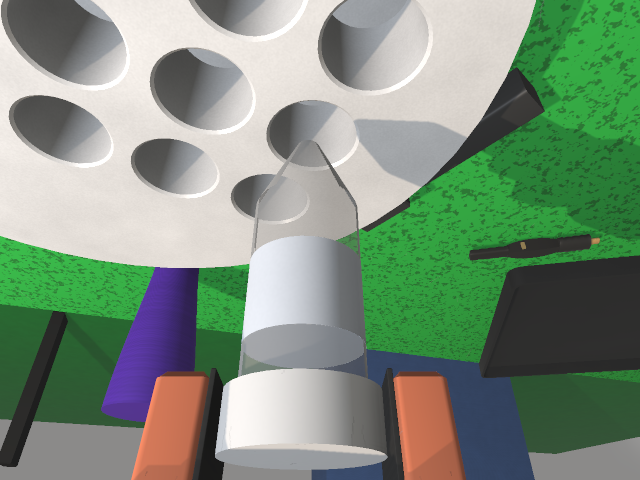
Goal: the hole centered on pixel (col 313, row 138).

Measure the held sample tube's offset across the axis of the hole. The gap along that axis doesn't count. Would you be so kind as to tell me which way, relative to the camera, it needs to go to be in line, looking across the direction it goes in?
Away from the camera
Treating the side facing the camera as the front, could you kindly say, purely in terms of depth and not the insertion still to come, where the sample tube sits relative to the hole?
In front of it
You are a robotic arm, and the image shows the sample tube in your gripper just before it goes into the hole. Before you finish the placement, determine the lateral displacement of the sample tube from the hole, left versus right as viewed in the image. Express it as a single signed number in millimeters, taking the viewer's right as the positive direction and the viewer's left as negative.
-1.5 mm
